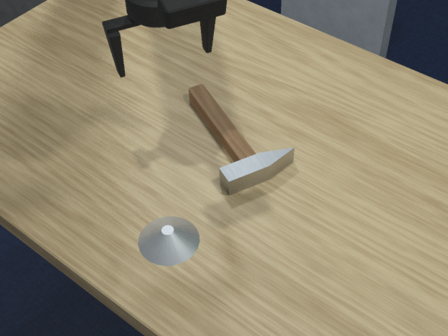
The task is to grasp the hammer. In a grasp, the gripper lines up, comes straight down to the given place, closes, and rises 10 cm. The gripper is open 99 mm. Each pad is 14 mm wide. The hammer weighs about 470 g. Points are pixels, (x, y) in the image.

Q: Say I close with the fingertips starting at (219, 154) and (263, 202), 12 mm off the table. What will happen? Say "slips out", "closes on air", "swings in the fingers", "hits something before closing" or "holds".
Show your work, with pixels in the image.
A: Way in: clear.
The fingers overlap it by 14 mm from their tips.
Width at the pads: 26 mm
Once gripped, the pads press on it head-on.
Weight: about 470 g
Center of mass: (249, 166), 21 mm horizontally from the middle of where it's gripped
The pads can hold that.
Answer: holds
